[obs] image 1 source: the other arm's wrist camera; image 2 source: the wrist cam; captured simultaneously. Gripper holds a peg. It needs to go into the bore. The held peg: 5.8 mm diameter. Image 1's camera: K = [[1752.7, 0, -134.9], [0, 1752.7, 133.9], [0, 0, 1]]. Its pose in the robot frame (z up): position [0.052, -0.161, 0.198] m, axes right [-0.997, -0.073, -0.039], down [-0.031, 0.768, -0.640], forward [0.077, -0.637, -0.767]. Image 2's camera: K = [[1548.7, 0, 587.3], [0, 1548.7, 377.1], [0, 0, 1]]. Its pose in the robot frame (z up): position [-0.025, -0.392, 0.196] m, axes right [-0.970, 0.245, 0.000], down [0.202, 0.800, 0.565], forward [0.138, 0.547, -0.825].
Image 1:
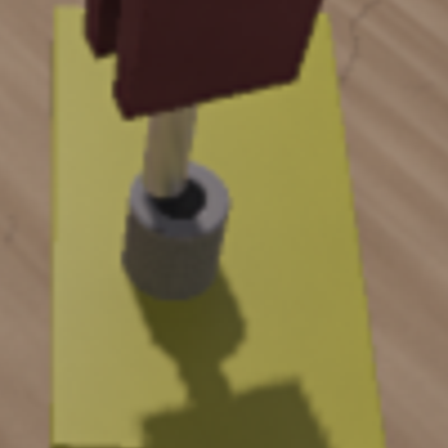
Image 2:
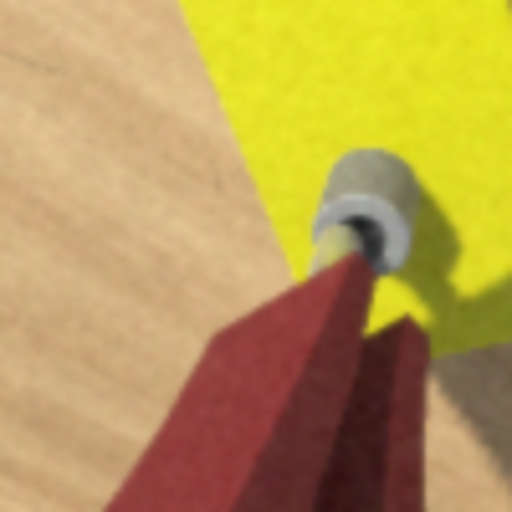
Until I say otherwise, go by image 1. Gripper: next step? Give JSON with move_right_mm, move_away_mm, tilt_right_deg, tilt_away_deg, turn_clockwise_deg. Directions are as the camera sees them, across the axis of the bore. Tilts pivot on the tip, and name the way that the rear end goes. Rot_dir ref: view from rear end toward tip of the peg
{"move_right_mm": 2.4, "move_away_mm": -0.7, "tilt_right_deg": 0, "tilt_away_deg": 0, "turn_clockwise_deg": 0}
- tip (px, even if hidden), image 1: (163, 183)
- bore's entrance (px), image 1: (179, 196)
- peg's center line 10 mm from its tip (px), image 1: (170, 134)
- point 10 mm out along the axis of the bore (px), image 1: (187, 147)
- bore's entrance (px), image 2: (360, 239)
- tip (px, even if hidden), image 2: (341, 241)
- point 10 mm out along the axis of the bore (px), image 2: (351, 278)
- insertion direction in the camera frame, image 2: [0.00, -0.56, 0.83]
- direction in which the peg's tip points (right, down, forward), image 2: [0.00, -0.56, 0.83]
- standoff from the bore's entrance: 1 mm
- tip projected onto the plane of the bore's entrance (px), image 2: (342, 236)
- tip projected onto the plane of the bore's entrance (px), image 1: (162, 189)

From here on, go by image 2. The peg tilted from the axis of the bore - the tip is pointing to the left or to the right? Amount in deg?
Hard to tell from this view: somewhere between 31 degrees left and 7 degrees right. I'd look again from closer, or from another side.
